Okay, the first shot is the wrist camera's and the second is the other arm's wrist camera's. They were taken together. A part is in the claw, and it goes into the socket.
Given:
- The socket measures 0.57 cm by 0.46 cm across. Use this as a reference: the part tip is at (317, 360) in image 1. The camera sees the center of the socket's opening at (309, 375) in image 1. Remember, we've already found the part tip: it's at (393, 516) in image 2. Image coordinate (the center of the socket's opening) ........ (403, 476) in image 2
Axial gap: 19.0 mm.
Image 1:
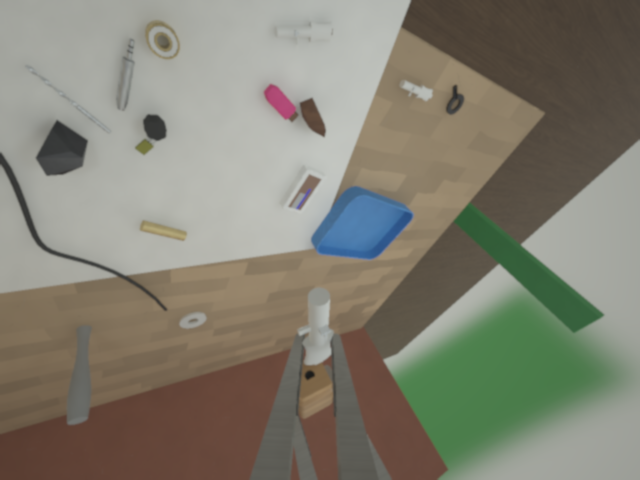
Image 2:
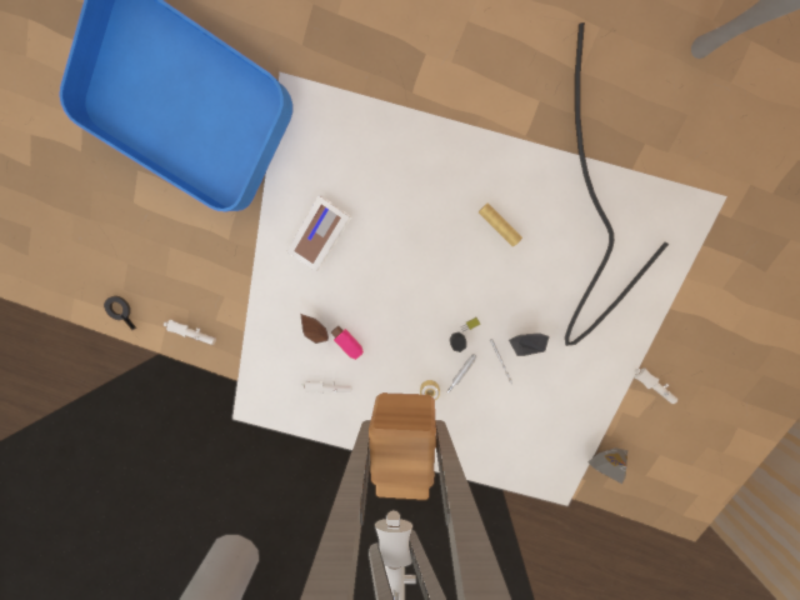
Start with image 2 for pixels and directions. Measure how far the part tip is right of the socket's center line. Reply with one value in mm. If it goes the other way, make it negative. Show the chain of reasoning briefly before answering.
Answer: Tip at (393, 516), socket at (403, 476)
Gap along the axis ≈ 19.0 mm
Pushed straight in, it lands at (392, 480)
Its miss has a component of 11.0 px left
Scale that way ≈ 2.75 px/mm
Offset = 11.0 / 2.75 = 4.0 mm
Final answer: -4.0

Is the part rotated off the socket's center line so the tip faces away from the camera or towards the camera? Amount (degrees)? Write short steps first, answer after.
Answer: Tip at (393, 516)
30 mm back along its center line: (394, 568)
If it were straight, that would be at (394, 565)
The difference has a component of 2.7 px towards the camera
At about 2.61 px/mm, that's 2.7 / 2.61 = 1.0 mm
Its rear end leans asin(1.0 / 30) = 2° that way, so its tip points away from the camera
Final answer: Away, 2°

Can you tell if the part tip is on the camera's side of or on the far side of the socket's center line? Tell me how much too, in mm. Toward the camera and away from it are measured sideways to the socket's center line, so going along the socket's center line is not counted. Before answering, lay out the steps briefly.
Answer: Image 2: tip at (393, 516), socket at (403, 476)
Image 1: tip at (317, 360), socket at (309, 375)
Let g be the gap along the axis, d the offset away from image 2's camera, and s the offset to the right in image 2
s ≈ -4.0 mm
In image 2 it looks 13.9 mm out along the axis: 0.66 g - 0.75 d - 0.02 s = 13.9
In image 1 it looks 6.3 mm out along the axis: 0.36 g + 0.89 d - 0.27 s = 6.3
Solving: g = 18.9 mm, d = -1.8 mm
Final answer: Camera's side, 1.8 mm
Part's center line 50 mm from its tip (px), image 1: (318, 305)
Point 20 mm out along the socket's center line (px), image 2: (403, 513)
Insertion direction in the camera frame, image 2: [0.00, -0.92, -0.39]
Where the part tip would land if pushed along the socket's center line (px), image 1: (317, 376)
